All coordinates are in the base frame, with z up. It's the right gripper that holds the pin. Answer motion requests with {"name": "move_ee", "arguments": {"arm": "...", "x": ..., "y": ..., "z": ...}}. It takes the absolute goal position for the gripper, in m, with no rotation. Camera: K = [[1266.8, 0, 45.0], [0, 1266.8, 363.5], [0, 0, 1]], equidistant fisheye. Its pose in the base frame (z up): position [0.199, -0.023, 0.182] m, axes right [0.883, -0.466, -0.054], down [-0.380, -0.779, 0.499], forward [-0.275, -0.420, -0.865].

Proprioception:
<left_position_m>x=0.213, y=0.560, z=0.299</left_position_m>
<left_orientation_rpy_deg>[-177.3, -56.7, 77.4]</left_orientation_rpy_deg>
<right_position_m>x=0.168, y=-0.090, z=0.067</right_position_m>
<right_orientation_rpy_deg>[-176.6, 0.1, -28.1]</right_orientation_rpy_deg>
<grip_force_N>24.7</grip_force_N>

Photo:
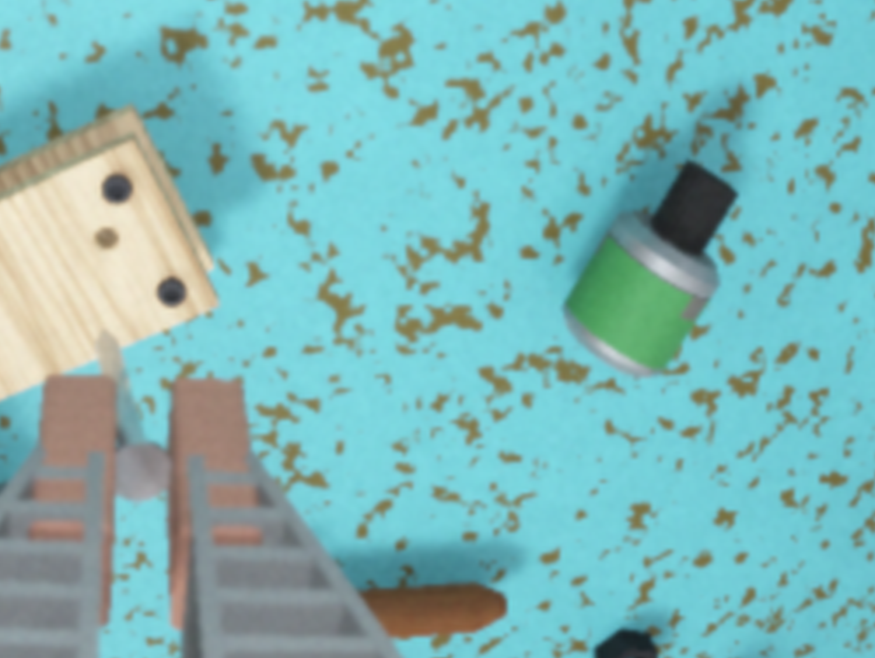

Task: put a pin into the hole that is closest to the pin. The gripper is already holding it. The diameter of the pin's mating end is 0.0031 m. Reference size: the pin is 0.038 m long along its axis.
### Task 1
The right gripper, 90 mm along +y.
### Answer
{"name": "move_ee", "arguments": {"arm": "right", "x": 0.168, "y": 0.000, "z": 0.067}}
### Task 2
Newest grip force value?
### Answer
24.7 N
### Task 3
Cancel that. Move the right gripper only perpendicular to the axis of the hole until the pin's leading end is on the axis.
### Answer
{"name": "move_ee", "arguments": {"arm": "right", "x": 0.169, "y": -0.089, "z": 0.067}}
